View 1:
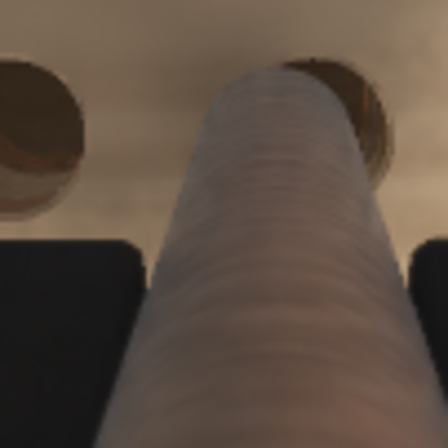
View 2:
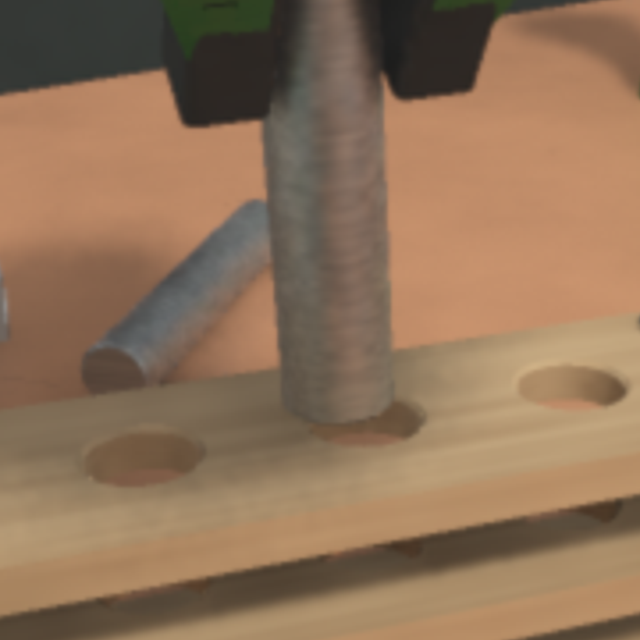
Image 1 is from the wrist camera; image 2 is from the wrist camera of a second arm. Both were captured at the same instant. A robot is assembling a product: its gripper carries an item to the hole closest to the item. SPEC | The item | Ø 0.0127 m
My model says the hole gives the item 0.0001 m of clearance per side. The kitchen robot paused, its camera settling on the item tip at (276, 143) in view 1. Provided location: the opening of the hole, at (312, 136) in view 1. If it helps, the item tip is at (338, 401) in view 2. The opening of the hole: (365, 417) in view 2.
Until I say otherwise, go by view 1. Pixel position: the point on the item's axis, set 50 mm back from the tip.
(277, 420)
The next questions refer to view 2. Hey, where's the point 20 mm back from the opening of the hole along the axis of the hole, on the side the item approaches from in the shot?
(361, 253)
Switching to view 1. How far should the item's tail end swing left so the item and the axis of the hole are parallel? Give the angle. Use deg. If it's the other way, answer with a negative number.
-1
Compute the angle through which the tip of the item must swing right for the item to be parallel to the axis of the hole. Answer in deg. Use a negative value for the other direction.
-1
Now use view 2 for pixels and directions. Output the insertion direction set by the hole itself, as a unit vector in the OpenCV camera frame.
[0.02, 0.89, 0.46]
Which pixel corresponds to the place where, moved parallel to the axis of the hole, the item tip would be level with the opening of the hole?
(339, 422)
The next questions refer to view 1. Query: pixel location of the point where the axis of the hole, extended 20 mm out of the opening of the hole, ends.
(330, 197)
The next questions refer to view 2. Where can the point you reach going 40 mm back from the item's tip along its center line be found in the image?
(318, 45)
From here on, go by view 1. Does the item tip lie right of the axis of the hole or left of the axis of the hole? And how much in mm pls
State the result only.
Left, 3 mm
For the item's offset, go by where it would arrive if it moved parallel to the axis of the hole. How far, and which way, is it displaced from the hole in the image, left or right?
3 mm left
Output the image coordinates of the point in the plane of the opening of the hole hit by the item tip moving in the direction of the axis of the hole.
(275, 136)
